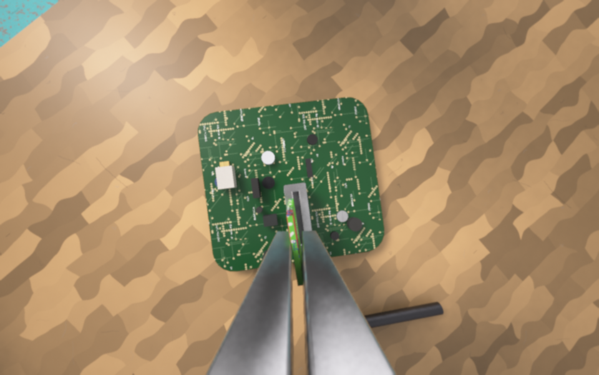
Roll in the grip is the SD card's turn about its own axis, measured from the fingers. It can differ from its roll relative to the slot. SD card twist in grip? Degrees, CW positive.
-7°

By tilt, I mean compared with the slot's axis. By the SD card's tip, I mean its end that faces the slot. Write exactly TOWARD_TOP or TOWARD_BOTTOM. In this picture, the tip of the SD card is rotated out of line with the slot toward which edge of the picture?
TOWARD_TOP

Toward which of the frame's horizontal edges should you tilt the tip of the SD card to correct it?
Toward the bottom edge

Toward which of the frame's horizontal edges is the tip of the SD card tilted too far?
Toward the top edge

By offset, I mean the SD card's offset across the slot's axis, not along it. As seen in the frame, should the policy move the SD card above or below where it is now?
Above

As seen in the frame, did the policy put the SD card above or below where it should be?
Below

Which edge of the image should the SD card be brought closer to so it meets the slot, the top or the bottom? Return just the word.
top

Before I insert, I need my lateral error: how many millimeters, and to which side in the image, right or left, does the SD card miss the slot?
2.0 mm, left

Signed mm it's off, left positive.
2.0 mm

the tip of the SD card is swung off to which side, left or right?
right
